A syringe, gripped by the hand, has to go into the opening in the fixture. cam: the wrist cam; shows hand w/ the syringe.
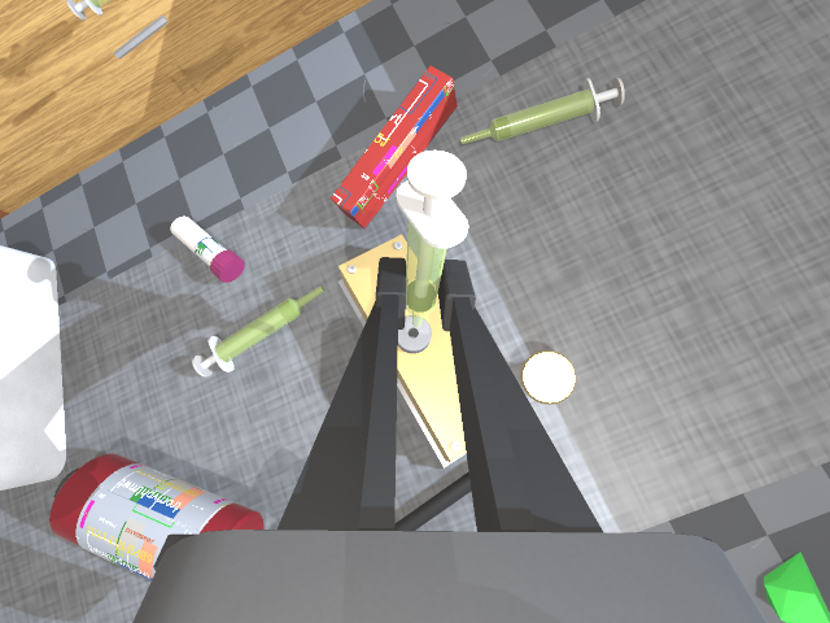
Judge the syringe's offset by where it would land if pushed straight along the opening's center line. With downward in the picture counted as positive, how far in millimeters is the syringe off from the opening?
+3.0 mm
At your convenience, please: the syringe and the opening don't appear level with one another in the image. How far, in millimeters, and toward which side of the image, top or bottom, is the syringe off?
Toward the bottom, 3.0 mm
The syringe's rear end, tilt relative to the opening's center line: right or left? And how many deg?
0°
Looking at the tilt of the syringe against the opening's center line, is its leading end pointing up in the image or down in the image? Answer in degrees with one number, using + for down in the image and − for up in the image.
9
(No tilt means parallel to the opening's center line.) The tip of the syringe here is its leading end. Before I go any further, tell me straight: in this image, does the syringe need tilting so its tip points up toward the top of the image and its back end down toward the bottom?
Yes
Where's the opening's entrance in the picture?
(413,332)
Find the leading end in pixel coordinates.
(416,323)
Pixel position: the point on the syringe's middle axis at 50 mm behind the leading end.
(424,263)
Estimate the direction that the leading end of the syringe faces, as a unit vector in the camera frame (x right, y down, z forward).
[-0.05, 0.44, 0.90]
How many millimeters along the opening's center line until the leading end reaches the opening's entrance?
Unclear when looking along the axis: about 11 to 35 mm. A look from the side would help.
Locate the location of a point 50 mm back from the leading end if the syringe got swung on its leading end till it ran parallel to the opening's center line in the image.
(423,283)
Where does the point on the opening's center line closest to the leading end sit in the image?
(415,316)
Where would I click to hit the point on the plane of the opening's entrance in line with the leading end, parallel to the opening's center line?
(414,338)
